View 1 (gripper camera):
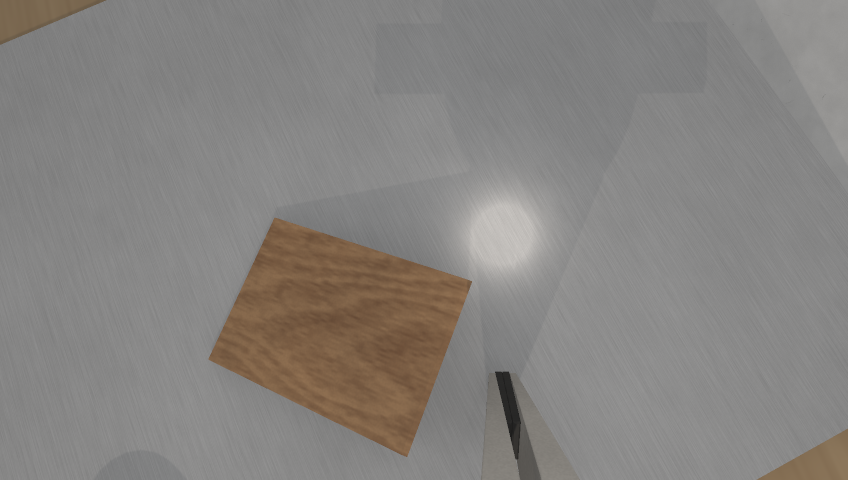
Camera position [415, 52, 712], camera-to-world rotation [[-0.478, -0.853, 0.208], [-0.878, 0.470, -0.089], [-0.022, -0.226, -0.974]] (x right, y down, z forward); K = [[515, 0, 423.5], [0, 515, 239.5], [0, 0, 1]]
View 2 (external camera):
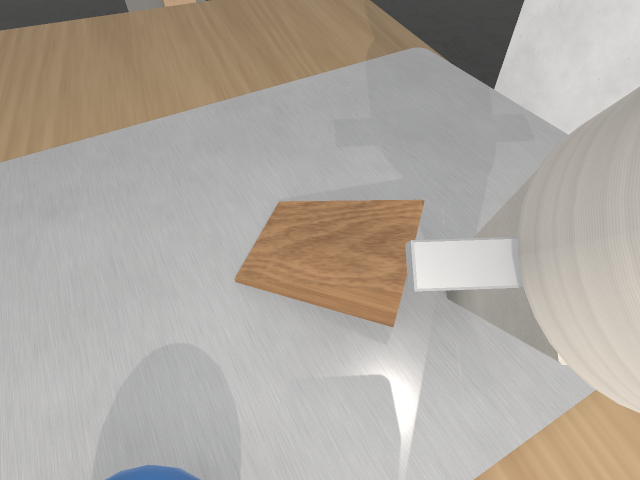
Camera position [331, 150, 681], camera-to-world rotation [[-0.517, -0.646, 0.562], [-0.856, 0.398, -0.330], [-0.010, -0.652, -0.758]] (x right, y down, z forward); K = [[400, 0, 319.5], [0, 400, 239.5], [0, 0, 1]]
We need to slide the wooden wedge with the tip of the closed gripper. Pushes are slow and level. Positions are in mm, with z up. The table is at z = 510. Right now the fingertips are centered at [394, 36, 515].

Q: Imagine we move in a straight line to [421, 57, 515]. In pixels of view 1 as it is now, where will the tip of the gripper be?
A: [413, 351]

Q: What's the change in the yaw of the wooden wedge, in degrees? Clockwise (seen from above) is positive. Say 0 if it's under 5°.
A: 0
